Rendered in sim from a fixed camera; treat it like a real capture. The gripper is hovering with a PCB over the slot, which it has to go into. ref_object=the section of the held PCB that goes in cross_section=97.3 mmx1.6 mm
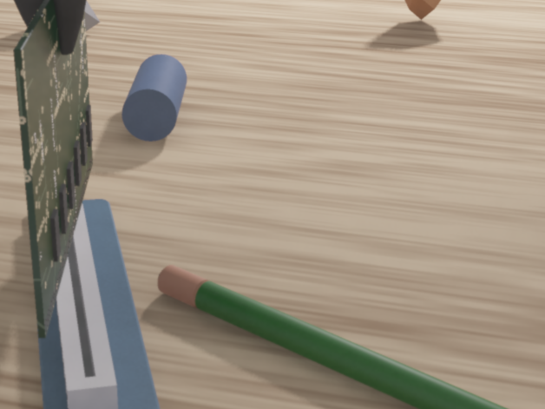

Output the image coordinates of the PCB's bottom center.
(70, 237)

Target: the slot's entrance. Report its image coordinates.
(74, 270)

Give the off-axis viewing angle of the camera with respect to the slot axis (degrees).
61 degrees

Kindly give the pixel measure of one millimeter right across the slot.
3.8

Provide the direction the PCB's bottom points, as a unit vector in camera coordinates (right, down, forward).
[-0.01, 0.89, 0.46]

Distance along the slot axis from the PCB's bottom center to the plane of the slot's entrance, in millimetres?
8.1 mm

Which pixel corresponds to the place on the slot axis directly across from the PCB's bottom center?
(72, 243)

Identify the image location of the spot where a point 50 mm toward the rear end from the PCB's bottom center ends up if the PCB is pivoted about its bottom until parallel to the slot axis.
(56, 51)

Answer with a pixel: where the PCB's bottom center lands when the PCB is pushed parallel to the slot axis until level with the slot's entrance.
(72, 263)

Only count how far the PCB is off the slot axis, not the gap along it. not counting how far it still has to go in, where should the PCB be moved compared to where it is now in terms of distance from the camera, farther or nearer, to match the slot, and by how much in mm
nearer, 3.6 mm

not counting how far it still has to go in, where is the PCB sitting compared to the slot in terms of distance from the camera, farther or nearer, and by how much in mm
farther, 3.6 mm

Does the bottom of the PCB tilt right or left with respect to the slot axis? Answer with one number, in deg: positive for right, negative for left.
0

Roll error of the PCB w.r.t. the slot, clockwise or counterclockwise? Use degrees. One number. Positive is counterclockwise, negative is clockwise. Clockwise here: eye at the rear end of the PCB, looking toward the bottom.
-11

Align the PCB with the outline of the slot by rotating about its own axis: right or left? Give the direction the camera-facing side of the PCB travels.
right

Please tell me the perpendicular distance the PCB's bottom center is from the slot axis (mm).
3.6 mm

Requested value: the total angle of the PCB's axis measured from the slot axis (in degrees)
0 degrees
